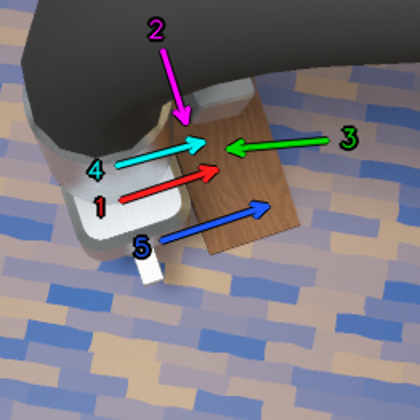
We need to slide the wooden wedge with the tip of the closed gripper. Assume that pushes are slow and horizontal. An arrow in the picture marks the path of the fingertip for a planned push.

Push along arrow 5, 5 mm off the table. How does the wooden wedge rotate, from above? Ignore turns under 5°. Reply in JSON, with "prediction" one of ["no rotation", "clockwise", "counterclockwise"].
{"prediction": "counterclockwise"}
